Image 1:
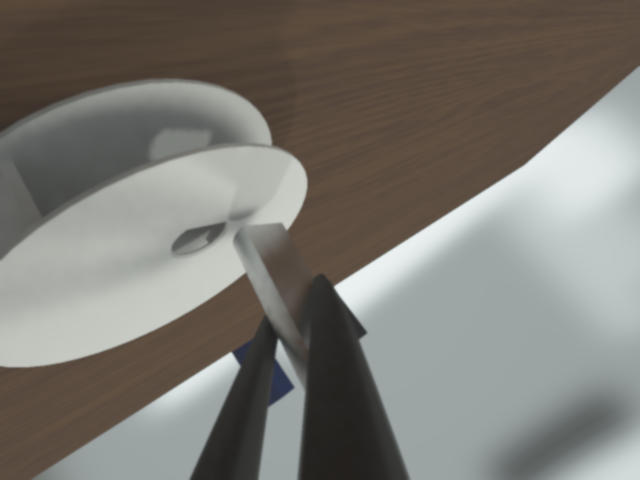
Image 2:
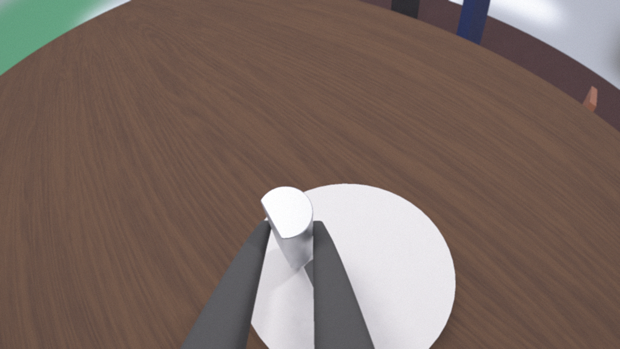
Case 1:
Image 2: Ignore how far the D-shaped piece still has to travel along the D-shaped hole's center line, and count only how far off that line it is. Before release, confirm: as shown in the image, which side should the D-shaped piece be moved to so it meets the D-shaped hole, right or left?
Right
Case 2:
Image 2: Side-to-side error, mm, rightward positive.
-12 mm
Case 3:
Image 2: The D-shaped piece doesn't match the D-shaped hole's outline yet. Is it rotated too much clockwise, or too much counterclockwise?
It's rotated too much counterclockwise.
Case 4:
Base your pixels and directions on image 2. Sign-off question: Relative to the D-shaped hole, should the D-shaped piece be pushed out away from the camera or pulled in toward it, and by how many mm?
In toward the camera, 12 mm
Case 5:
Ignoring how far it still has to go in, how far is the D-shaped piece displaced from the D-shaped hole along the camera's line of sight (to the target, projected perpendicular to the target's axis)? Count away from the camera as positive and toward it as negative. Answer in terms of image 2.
+12 mm
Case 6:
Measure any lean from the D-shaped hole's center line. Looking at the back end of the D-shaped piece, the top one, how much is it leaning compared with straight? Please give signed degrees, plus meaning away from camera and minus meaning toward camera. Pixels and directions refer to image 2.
-13°
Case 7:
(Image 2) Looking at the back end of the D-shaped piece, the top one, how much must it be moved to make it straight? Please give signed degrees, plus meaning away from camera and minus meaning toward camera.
+13°
